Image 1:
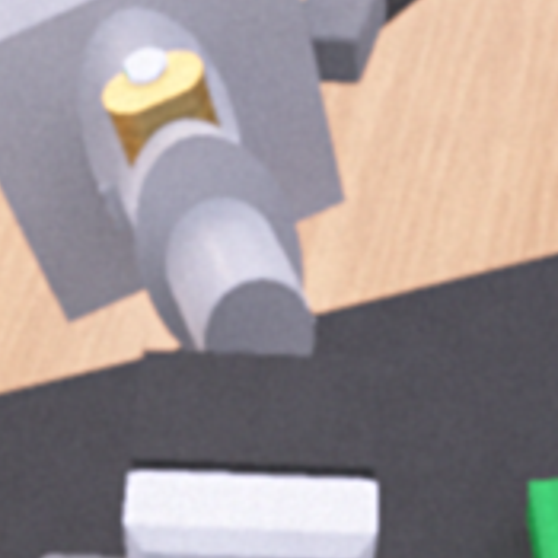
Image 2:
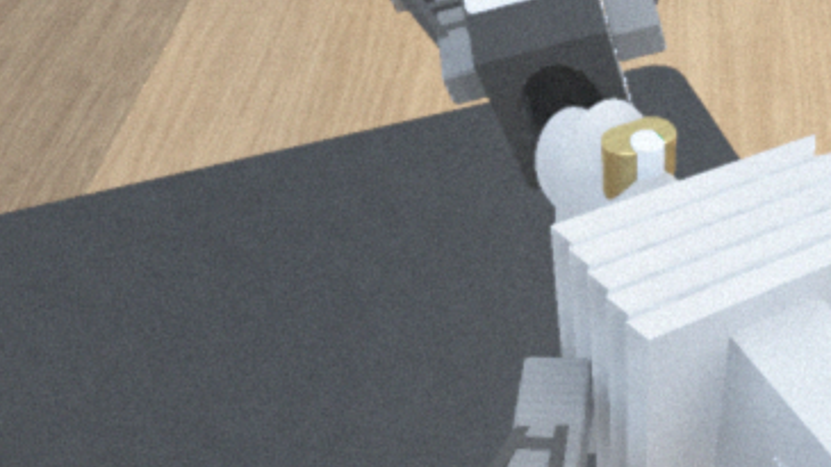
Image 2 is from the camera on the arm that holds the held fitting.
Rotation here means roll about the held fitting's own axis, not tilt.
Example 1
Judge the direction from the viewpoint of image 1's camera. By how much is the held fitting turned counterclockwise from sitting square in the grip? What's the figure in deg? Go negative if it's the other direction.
5
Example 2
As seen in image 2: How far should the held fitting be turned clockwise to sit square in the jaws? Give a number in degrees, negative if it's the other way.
-5
